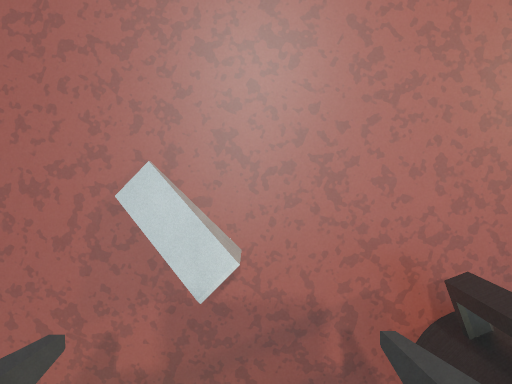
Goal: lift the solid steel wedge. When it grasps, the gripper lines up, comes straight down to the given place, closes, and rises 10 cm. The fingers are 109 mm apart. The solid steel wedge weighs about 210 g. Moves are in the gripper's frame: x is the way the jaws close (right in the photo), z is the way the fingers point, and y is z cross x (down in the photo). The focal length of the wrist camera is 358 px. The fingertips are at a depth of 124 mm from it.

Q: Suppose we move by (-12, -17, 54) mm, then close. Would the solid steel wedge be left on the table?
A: No.
